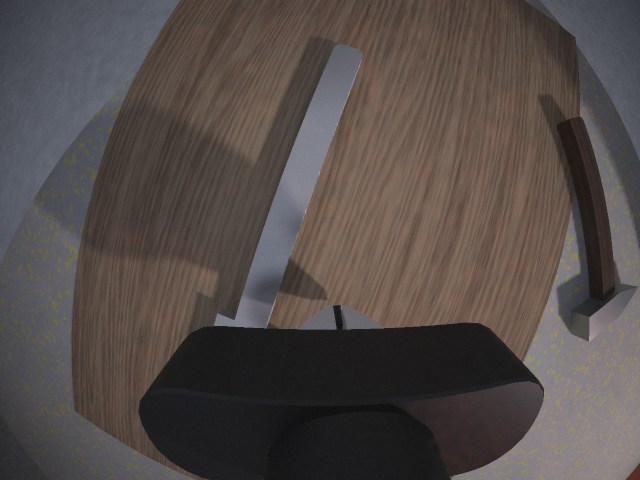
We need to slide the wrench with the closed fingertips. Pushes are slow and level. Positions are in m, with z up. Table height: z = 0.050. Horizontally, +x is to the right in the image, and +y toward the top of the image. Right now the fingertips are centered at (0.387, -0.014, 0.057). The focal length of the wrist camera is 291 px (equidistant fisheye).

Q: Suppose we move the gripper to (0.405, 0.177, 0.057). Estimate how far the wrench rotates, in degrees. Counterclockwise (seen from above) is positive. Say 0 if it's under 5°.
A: 0

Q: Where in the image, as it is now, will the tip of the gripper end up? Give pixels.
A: (359, 25)

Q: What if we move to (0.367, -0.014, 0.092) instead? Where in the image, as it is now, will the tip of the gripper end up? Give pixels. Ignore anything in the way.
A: (298, 328)

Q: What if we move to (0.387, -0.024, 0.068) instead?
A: (337, 331)
